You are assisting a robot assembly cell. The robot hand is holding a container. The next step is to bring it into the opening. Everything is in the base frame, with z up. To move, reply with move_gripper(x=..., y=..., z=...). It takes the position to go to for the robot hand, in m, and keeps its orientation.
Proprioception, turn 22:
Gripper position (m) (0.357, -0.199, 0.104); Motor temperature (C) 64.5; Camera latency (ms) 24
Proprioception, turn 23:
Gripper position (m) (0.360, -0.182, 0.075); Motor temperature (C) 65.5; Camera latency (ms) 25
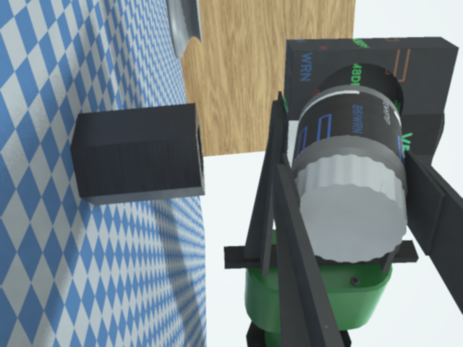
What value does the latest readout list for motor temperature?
65.5 C

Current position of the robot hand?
(0.360, -0.182, 0.075)

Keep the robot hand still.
move_gripper(x=0.360, y=-0.182, z=0.075)
